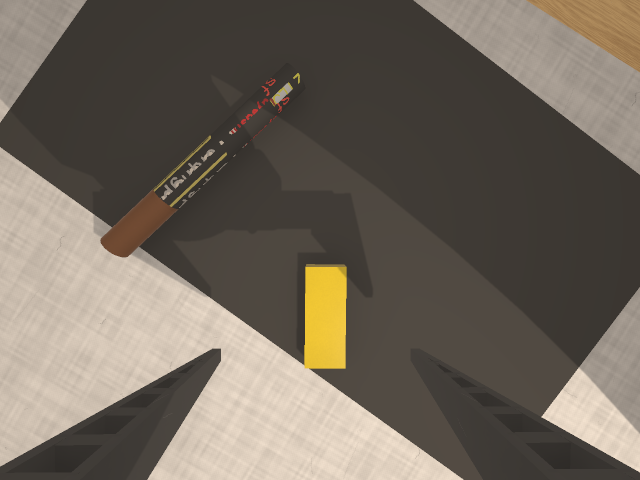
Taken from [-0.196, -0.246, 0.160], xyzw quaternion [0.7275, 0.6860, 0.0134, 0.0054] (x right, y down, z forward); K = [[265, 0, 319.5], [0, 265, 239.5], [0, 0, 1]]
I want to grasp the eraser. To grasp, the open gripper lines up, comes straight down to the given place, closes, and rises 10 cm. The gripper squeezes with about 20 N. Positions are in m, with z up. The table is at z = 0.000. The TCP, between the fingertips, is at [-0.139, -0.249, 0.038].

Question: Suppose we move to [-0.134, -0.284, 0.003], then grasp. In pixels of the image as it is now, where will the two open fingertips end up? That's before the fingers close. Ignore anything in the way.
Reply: [183, 340] and [332, 340]

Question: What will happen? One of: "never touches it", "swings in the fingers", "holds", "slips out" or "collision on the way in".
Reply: collision on the way in
